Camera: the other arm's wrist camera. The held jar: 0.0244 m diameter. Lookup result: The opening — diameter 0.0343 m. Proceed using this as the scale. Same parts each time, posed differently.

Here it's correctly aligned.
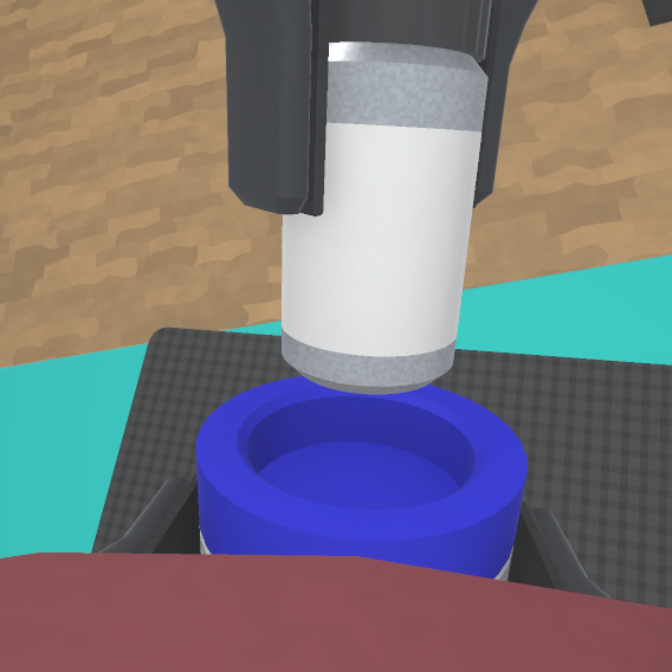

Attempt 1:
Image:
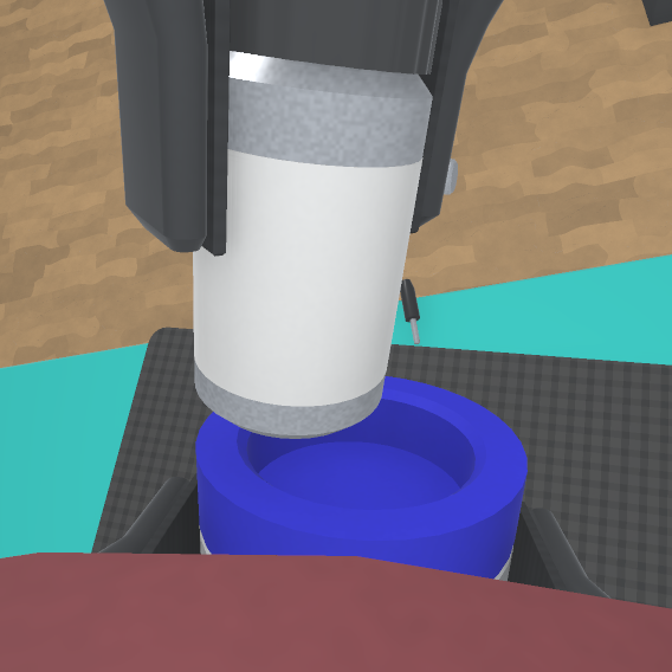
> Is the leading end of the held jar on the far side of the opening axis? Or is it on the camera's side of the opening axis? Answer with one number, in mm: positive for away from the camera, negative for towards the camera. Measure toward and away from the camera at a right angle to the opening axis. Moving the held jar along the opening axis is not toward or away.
-7.0

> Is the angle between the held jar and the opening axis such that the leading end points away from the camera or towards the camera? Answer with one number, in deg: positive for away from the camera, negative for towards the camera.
8
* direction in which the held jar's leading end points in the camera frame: [-0.12, 0.87, 0.47]
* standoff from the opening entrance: 10.0 mm

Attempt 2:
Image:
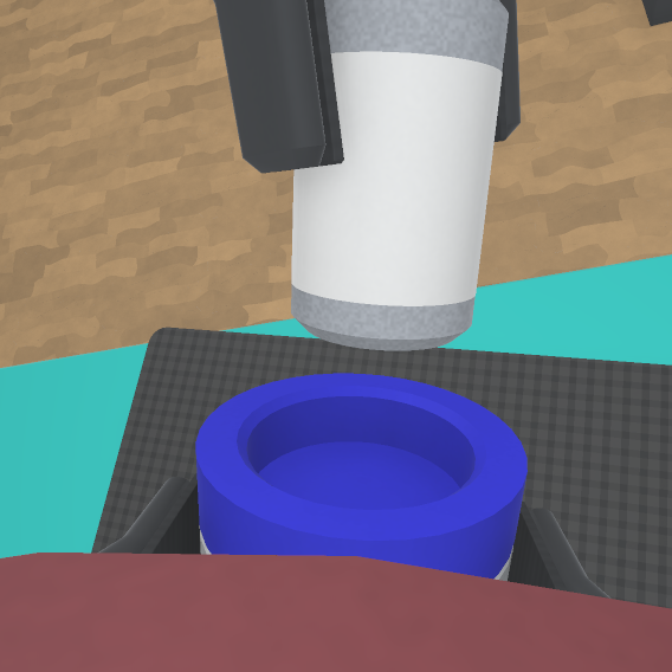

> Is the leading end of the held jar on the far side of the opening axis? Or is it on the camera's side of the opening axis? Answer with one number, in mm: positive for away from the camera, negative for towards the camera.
-2.0

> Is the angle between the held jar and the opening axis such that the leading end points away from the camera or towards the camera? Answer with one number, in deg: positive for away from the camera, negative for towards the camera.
-3
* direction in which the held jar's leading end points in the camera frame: [-0.05, 0.95, 0.30]
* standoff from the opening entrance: 17.9 mm

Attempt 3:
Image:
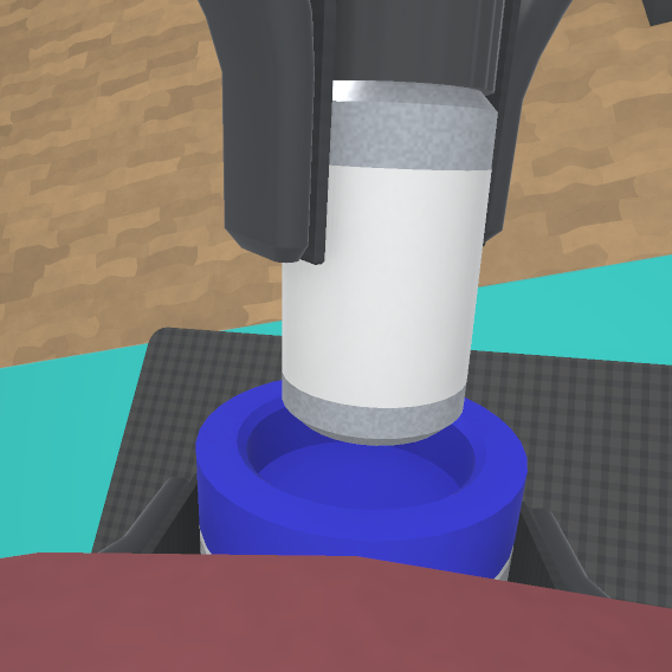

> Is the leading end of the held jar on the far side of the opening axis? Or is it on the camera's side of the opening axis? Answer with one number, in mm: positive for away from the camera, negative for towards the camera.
-6.0

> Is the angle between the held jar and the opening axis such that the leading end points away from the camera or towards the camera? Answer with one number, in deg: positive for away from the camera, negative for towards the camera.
-1
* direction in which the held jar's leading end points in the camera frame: [-0.04, 0.94, 0.34]
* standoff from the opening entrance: 7.5 mm

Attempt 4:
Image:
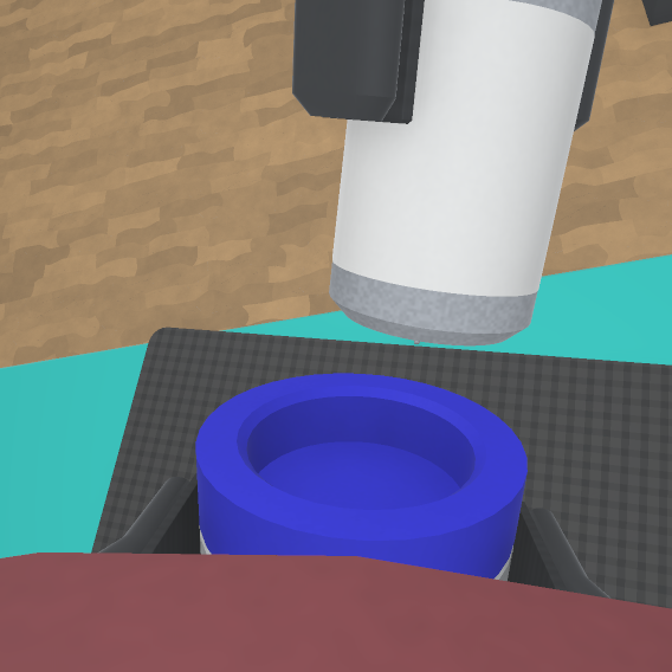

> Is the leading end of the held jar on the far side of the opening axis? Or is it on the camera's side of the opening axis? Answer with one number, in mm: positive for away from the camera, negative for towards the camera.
-8.8

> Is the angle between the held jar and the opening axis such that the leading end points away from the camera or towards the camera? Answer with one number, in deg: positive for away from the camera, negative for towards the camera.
-3
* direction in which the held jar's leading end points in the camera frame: [-0.12, 0.94, 0.31]
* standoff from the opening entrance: 21.7 mm

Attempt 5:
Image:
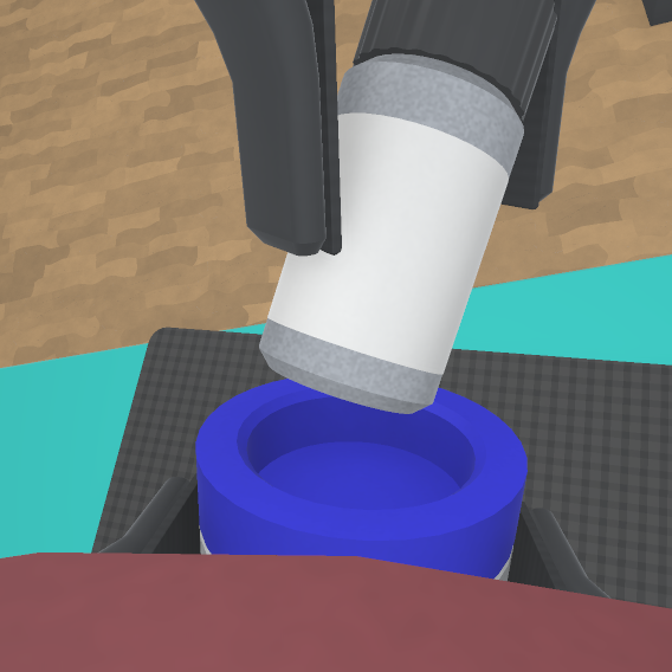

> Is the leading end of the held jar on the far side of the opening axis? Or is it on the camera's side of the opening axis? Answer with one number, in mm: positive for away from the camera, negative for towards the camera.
-6.3

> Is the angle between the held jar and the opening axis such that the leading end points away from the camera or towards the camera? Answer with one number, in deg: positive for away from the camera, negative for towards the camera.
-17
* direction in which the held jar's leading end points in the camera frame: [-0.31, 0.95, 0.07]
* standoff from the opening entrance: 10.6 mm
